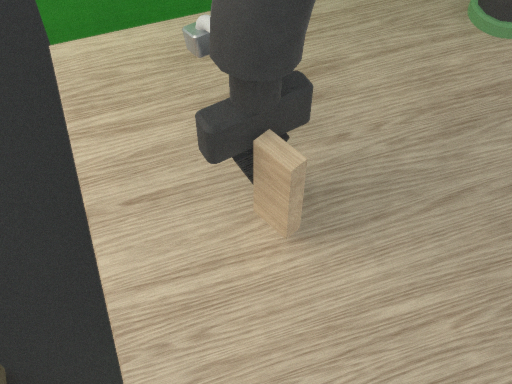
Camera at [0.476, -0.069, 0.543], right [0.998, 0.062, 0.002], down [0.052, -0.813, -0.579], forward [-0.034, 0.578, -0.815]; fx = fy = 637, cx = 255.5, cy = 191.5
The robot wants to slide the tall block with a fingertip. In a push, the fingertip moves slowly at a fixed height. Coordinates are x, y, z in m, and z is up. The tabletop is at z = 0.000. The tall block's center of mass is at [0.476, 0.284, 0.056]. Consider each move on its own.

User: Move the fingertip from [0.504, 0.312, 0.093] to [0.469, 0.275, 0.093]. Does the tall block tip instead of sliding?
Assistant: Yes.

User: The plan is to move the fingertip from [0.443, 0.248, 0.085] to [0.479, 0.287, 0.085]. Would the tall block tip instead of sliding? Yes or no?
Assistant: Yes
